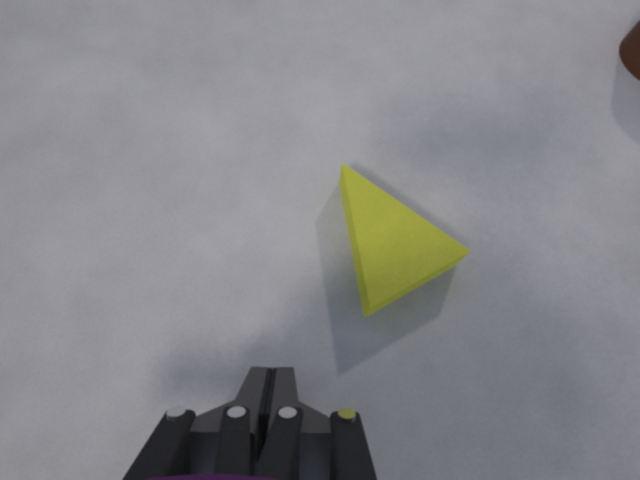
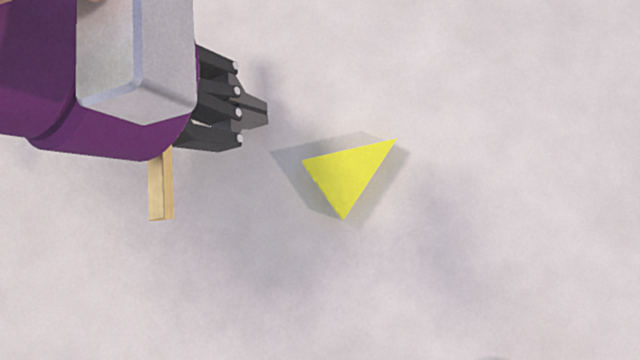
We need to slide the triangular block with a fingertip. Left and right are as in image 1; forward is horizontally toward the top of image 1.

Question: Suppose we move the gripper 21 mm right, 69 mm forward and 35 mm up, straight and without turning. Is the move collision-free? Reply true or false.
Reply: true
